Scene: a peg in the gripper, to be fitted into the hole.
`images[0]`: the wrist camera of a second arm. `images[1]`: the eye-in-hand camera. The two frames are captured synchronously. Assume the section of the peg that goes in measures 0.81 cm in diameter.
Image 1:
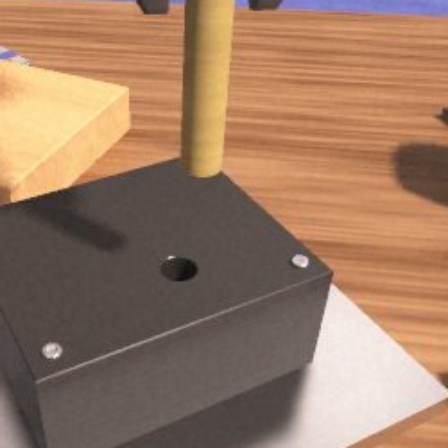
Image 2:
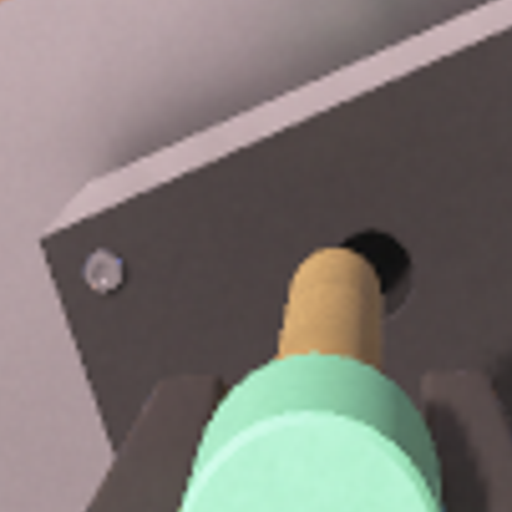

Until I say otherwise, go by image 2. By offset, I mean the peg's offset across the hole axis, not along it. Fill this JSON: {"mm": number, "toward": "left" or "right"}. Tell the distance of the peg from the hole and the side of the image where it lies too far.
{"mm": 3.1, "toward": "left"}
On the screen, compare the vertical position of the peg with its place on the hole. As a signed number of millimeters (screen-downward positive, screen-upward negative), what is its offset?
-5.0 mm
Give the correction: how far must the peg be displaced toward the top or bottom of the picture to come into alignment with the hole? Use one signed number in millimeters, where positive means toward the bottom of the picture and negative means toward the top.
+5.0 mm
